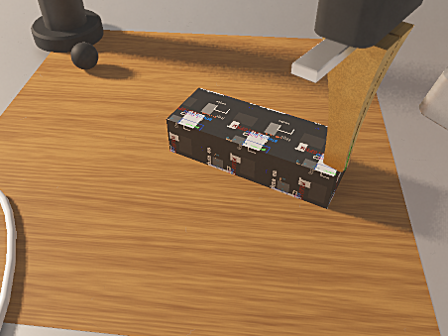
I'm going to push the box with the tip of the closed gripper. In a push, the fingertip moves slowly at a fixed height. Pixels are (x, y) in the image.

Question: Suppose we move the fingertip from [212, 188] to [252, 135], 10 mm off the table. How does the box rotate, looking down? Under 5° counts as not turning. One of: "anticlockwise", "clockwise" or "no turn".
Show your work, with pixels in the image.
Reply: In the image, it goes mostly up.
The center of mass is at [257, 143]. Projected to the push's height, it's at [257, 151].
The push's line passes left of the center of mass.
Pushing up, left of the center of mass, turns it clockwise.
Answer: clockwise
